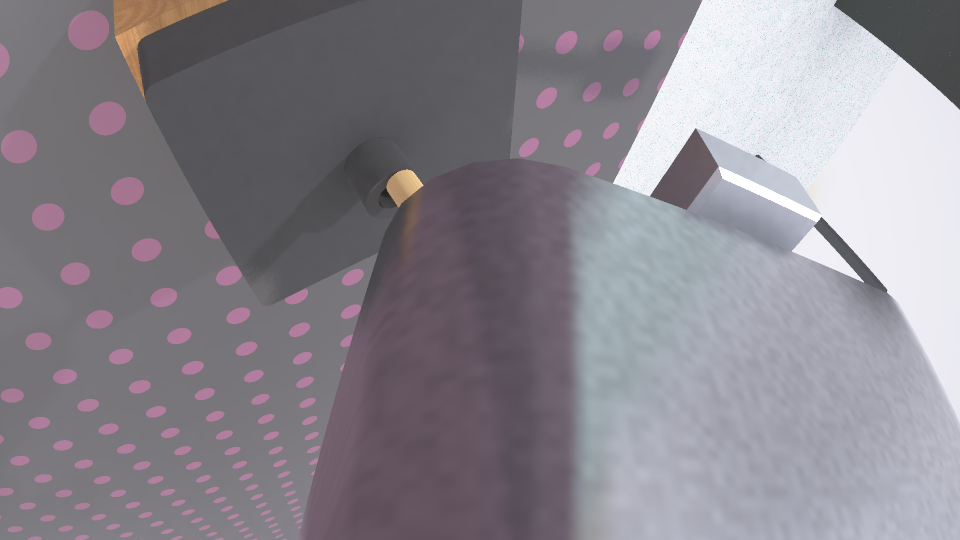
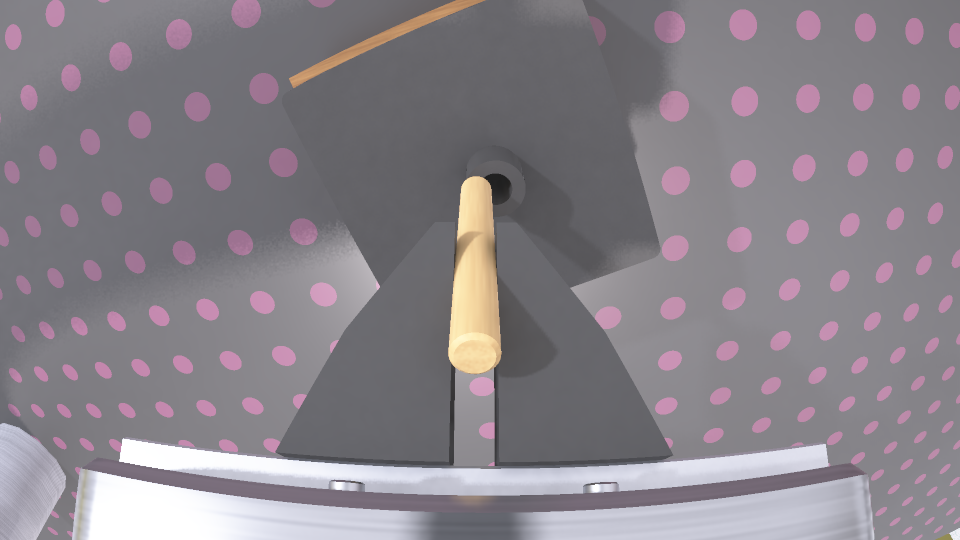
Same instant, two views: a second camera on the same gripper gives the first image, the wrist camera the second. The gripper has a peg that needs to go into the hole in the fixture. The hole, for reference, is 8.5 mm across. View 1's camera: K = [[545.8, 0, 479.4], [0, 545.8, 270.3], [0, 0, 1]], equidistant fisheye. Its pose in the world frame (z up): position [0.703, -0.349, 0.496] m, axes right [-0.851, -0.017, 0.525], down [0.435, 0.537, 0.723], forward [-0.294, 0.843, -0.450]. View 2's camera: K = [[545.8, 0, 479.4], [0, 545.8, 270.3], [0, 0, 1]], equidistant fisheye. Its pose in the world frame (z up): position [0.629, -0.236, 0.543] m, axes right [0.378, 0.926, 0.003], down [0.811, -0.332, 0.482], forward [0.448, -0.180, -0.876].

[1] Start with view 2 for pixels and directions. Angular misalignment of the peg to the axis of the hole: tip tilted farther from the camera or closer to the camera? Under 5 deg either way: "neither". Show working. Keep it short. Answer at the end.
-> Tip at [476, 189]
50 mm back along its center line: [475, 293]
If it were straight, that would be at [475, 293]
The difference has a component of 0.0 px farther from the camera
At about 5.08 px/mm, that's 0.0 / 5.08 = 0.0 mm
Its back end leans asin(0.0 / 50) = 0° that way
Final answer: neither

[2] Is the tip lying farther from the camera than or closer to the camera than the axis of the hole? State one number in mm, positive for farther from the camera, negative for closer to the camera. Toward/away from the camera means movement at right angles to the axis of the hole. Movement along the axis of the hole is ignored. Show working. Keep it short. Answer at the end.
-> View 2: tip at [476, 189], hole at [495, 189]
View 1: tip at [399, 180], hole at [394, 195]
Let g be the gap along the axis, d the offset away from view 2's camera, and s the offset to the right in view 2
s ≈ -4.8 mm
In view 2 it looks -0.4 mm out along the axis: 0.35 g + 0.94 d + 0.05 s = -0.4
In view 1 it looks -2.2 mm out along the axis: 0.78 g - 0.36 d + 0.5 s = -2.2
Solving: g = 0.2 mm, d = -0.2 mm
Final answer: -0.2
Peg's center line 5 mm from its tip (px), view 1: [409, 194]
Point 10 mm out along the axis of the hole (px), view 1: [413, 223]
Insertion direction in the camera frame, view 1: [-0.52, -0.72, 0.45]
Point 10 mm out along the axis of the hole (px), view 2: [496, 204]
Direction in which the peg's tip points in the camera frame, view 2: [0.00, -0.48, 0.88]
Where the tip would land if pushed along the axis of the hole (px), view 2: [476, 189]
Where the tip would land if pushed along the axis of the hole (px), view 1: [399, 179]

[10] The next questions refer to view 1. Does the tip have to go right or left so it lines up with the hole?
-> Left
